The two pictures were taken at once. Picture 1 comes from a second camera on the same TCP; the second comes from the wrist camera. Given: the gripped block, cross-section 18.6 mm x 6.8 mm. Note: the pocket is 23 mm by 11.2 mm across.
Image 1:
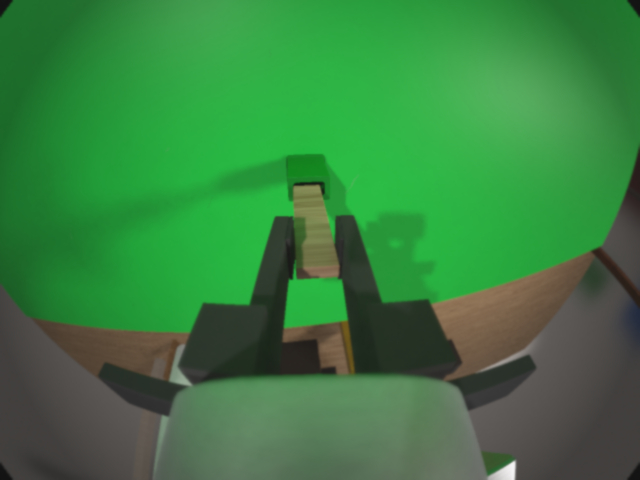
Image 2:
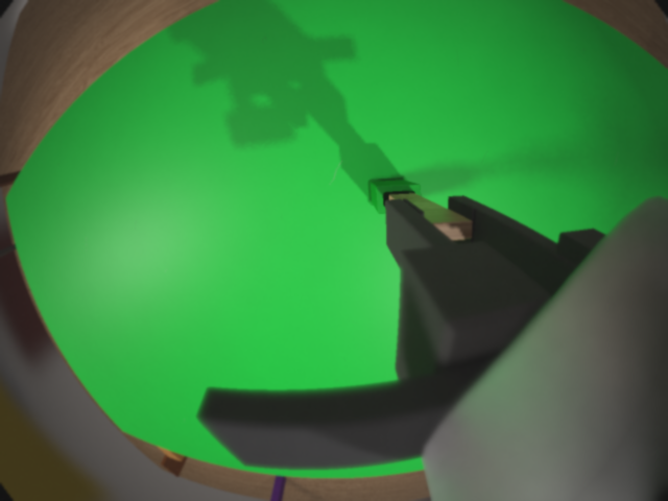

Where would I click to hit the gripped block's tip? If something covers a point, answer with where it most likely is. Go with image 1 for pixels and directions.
[306, 189]
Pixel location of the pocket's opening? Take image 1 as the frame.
[309, 189]
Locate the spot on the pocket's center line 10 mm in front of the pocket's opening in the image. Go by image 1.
[310, 194]
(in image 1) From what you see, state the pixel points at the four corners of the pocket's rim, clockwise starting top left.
[292, 182], [325, 181], [325, 195], [293, 196]
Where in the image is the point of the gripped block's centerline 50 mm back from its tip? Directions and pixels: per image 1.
[311, 227]
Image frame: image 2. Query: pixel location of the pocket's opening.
[399, 199]
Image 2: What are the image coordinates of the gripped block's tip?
[402, 199]
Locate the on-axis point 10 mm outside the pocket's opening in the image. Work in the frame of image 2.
[402, 201]
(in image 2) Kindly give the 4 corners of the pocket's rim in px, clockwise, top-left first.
[382, 191], [415, 190], [415, 206], [383, 208]
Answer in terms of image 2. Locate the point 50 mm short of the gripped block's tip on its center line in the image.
[423, 212]
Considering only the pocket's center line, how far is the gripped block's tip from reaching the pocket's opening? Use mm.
1.1 mm
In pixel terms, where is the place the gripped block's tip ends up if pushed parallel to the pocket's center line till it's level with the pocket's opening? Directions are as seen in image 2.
[402, 198]
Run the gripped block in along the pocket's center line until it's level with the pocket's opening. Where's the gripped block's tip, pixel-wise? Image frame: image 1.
[306, 189]
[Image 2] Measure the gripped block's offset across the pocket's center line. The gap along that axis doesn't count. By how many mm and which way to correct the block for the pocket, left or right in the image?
2.0 mm left
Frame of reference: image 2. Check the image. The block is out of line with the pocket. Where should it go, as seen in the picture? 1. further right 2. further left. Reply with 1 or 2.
2
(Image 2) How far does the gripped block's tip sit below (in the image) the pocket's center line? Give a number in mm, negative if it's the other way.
-0.2
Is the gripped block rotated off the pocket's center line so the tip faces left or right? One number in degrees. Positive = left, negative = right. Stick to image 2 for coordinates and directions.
0
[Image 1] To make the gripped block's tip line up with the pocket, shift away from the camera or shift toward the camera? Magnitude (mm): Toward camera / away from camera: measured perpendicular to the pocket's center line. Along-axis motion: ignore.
away, 0.2 mm
